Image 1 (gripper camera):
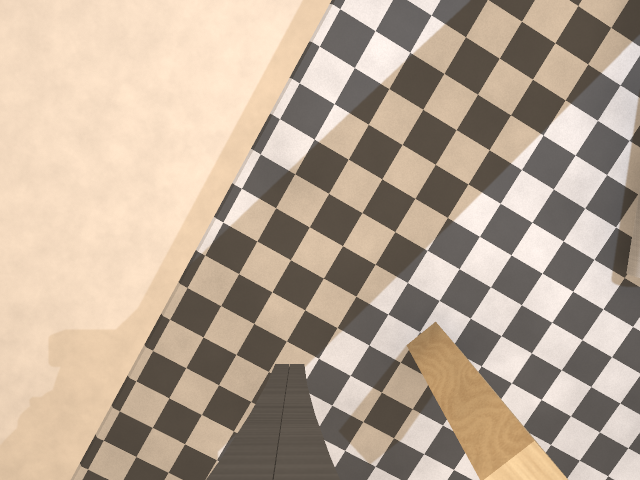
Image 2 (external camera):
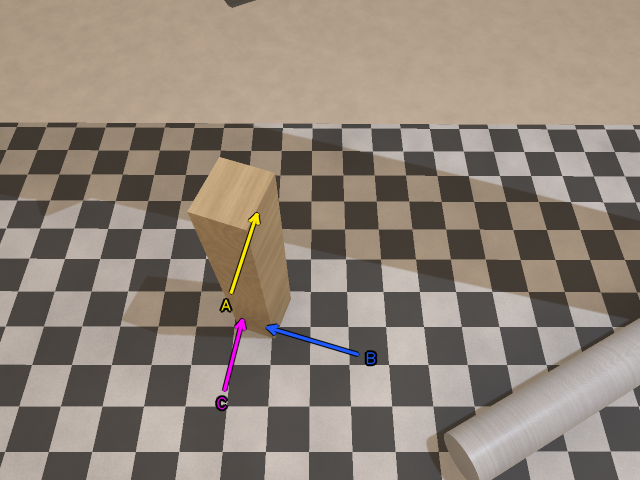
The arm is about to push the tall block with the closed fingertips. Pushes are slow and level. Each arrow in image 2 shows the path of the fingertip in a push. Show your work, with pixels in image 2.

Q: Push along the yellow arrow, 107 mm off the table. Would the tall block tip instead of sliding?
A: Center of mass: (252, 266)
Path: (231, 292) to (256, 214)
The push is 107 mm up, and the edge of the base is 15 mm past the center of mass.
Tipping takes table friction over about 0.1, and most tables have more.
Answer: Yes
